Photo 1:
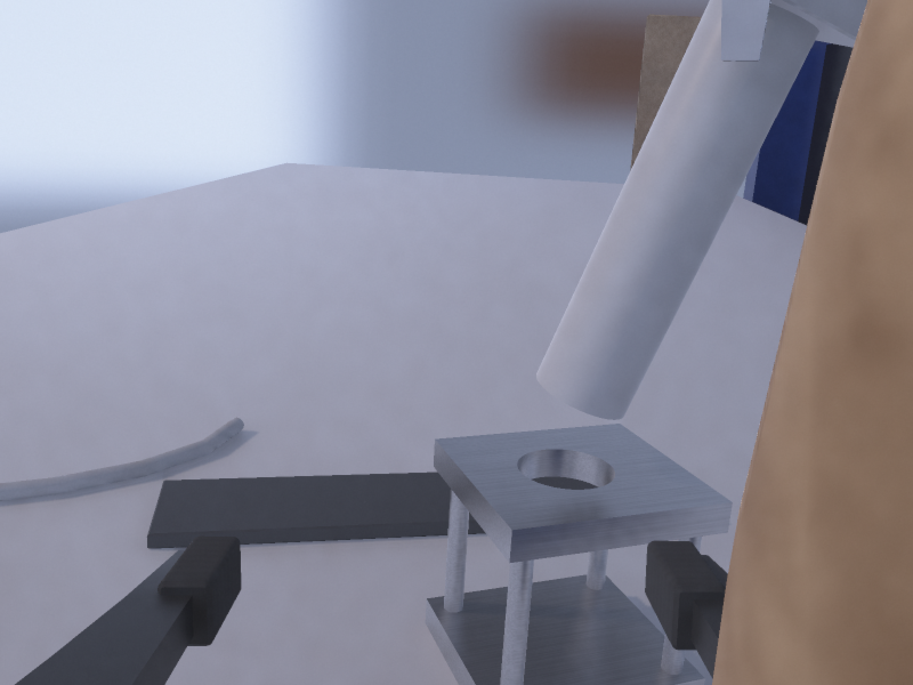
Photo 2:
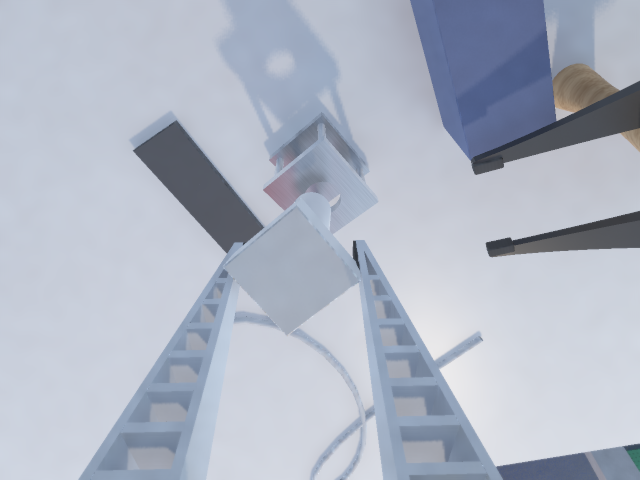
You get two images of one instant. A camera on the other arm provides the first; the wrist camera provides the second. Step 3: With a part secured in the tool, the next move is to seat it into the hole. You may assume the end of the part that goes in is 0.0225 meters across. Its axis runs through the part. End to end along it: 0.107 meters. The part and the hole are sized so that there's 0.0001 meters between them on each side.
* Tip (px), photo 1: (580, 394)
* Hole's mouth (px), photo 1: (565, 468)
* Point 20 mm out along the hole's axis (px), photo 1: (573, 386)
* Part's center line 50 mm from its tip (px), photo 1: (676, 196)
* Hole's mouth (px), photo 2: (322, 198)
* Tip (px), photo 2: (311, 211)
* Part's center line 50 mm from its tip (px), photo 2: (304, 232)
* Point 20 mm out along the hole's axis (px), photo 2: (323, 215)
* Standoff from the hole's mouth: 16 mm
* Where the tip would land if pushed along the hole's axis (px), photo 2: (311, 198)
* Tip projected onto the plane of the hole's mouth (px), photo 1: (573, 458)

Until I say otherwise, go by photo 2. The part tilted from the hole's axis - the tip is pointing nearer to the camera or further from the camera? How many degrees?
Further, 19°

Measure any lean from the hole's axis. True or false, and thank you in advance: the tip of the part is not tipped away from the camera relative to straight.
False

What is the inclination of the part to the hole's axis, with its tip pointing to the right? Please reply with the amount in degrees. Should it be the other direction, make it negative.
3

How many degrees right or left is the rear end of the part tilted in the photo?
3° left.

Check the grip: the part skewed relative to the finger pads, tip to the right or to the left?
Right

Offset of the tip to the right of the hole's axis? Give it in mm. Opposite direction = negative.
-7

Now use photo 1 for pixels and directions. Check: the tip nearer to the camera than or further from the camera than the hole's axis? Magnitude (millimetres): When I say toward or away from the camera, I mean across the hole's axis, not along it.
Further, 7 mm

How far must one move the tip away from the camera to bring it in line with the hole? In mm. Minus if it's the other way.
-7
